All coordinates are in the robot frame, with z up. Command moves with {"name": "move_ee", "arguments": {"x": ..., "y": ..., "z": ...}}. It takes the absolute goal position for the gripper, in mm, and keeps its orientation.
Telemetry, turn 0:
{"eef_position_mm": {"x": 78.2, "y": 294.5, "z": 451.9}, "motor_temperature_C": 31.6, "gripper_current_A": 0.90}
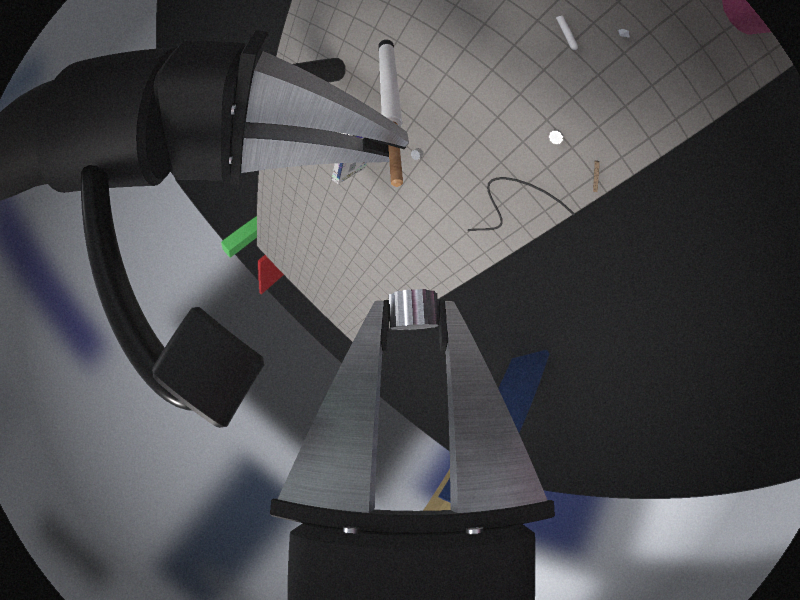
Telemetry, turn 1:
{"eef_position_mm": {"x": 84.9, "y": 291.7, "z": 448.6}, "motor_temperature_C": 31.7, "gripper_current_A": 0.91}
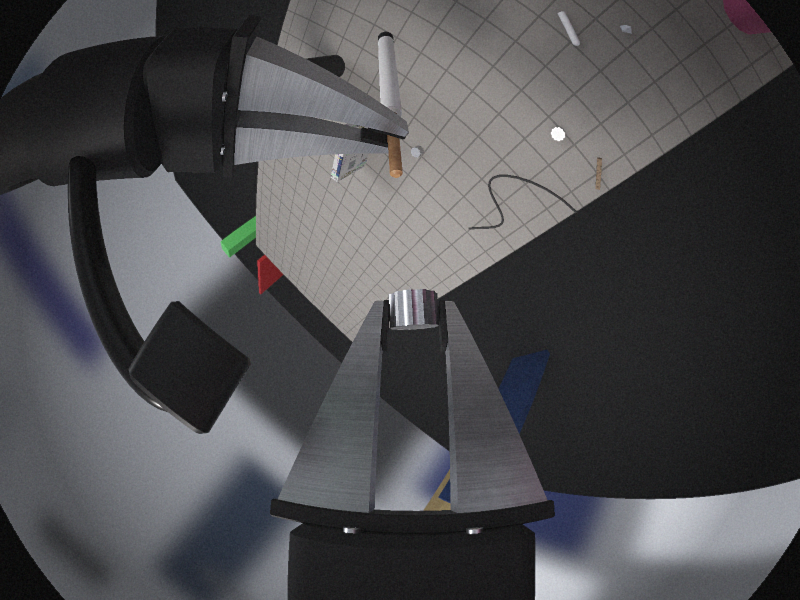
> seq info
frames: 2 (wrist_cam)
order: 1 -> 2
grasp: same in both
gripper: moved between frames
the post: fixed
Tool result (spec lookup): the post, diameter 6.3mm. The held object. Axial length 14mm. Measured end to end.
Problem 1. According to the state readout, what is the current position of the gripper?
{"x": 84.9, "y": 291.7, "z": 448.6}
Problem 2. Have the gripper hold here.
{"name": "move_ee", "arguments": {"x": 84.9, "y": 291.7, "z": 448.6}}
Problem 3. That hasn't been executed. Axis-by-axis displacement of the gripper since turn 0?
{"x": 6.7, "y": -2.8, "z": -3.3}
